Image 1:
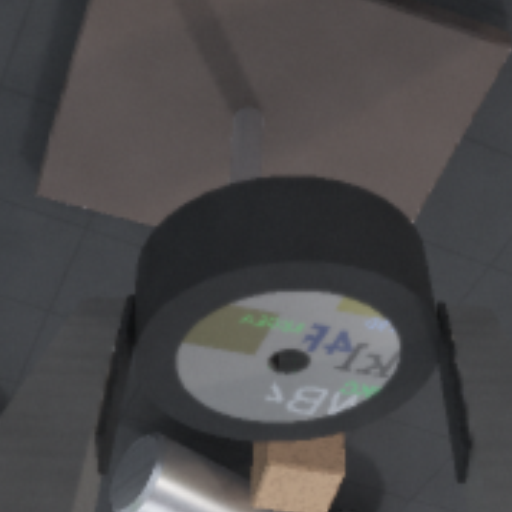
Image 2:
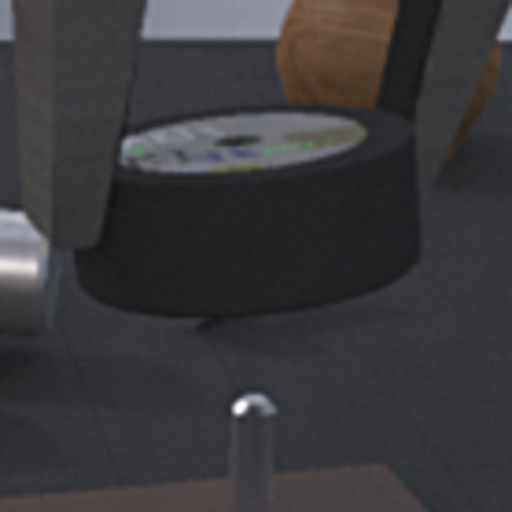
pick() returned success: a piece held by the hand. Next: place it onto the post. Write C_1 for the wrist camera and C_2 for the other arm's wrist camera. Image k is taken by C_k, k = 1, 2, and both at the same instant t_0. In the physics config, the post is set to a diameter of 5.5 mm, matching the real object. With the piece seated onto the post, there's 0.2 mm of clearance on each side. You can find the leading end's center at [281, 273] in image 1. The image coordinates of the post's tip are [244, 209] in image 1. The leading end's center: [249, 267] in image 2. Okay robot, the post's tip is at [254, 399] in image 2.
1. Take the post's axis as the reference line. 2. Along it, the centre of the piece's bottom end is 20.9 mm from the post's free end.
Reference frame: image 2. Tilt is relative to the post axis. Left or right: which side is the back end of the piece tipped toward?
Left
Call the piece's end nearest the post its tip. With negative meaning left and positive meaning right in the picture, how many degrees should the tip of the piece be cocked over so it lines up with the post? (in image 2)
-8°
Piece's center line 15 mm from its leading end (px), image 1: [288, 356]
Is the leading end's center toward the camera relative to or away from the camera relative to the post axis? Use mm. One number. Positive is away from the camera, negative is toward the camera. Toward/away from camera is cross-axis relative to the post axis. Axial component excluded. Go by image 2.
-7.9
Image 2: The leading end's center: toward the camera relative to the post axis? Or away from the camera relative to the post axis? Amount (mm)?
Toward, 7.9 mm
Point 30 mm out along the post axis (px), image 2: [267, 178]
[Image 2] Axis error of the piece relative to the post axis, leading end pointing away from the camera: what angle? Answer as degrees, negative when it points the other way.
-3
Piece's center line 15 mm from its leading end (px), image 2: [239, 148]
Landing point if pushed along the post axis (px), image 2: [241, 423]
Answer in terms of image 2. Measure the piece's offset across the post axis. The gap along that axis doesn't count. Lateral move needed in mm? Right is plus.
1.6 mm
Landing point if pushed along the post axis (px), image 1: [282, 184]
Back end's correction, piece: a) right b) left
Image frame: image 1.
b
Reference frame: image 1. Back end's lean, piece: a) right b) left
a
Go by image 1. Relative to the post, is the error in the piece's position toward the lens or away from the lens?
Toward the lens
